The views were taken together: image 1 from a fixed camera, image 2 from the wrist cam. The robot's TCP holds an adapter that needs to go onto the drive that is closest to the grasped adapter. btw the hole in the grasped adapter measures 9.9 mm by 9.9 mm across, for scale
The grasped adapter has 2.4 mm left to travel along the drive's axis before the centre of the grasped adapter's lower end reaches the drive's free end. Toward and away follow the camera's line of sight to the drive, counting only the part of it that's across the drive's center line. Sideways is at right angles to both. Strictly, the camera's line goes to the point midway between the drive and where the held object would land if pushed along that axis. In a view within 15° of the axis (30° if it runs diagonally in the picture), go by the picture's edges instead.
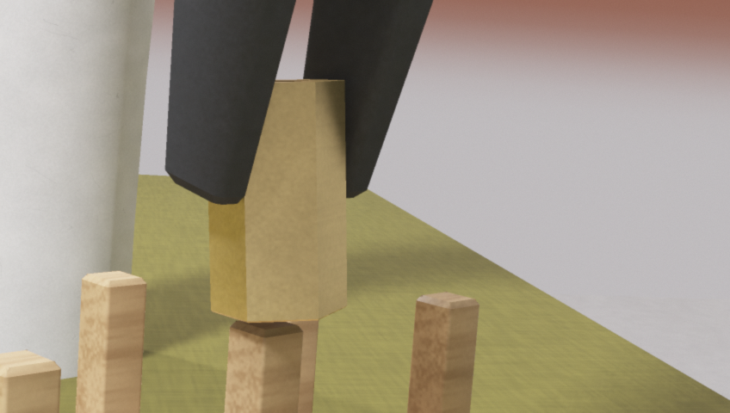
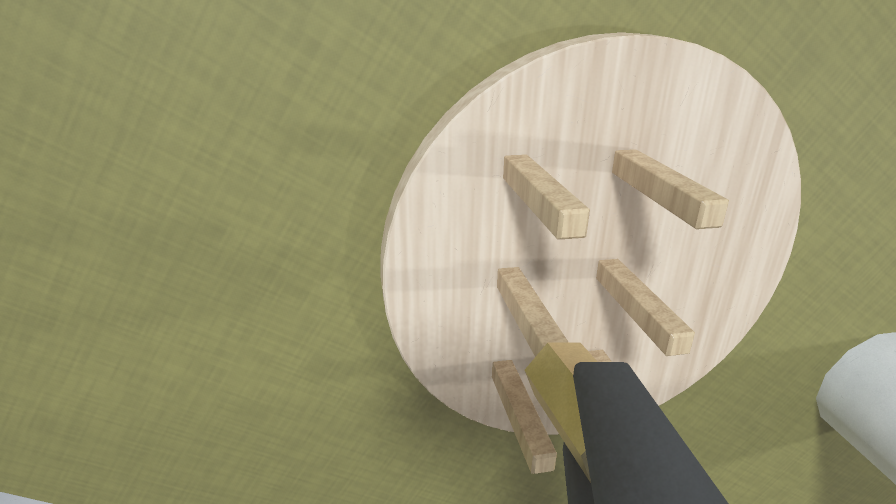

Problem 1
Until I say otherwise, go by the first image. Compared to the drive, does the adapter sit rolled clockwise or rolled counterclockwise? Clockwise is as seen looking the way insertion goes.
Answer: Counterclockwise
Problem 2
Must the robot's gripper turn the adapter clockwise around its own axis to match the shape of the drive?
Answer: Yes
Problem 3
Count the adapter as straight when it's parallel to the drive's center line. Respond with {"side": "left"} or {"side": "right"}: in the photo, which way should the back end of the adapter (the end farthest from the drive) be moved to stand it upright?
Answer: {"side": "right"}
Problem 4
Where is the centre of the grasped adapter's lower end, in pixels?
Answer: [279, 309]
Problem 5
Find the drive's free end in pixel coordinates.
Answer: [267, 322]
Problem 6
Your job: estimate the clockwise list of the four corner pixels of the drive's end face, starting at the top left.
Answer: [234, 320], [268, 315], [299, 325], [265, 330]
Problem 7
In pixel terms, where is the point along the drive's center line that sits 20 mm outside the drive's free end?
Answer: [274, 209]
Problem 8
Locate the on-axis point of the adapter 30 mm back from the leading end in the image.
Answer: [276, 137]
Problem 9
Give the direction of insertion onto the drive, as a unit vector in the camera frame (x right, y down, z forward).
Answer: [-0.07, 0.99, 0.13]
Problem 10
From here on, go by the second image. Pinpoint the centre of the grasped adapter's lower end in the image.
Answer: [556, 368]
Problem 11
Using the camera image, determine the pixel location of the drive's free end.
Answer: [557, 359]
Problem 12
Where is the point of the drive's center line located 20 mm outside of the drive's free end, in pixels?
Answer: [582, 399]
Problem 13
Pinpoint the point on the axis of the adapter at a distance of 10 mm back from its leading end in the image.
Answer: [570, 386]
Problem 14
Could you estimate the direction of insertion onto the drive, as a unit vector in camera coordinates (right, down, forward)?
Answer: [-0.19, -0.45, 0.88]
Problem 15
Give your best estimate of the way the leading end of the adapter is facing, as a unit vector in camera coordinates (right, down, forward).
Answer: [-0.25, -0.39, 0.89]
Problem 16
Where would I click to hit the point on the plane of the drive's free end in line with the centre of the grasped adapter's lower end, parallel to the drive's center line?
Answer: [554, 364]
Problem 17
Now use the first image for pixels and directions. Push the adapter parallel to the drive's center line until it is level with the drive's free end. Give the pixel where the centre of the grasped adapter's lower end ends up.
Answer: [278, 323]
